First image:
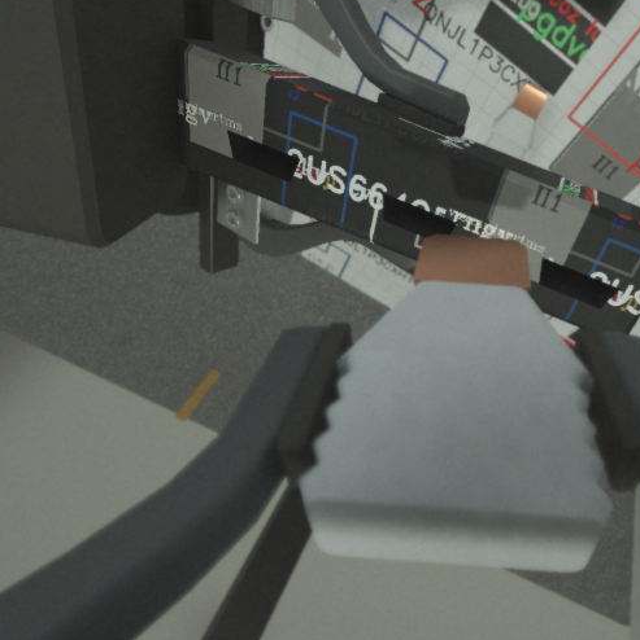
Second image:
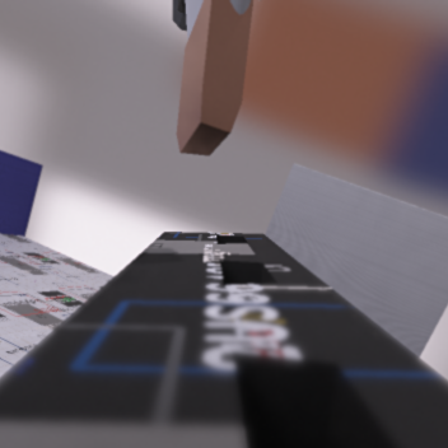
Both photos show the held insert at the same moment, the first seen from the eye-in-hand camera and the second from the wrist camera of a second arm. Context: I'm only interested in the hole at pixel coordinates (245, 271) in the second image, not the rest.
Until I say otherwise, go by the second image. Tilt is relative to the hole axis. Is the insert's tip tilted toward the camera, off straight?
Yes.

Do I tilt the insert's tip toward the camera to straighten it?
No.

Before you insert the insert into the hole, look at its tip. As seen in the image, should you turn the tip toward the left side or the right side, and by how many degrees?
The right side, 5 degrees

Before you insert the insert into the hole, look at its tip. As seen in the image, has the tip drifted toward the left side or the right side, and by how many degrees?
The left side, 5 degrees

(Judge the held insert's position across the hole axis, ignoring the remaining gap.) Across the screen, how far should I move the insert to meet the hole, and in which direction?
5.8 mm to the right

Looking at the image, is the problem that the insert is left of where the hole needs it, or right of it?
It's left of it.

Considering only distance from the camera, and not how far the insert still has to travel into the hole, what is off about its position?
It is too far from the camera

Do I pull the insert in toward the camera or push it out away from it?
Pull it in toward the camera, 15.1 mm.

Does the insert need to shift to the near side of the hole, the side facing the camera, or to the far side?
near
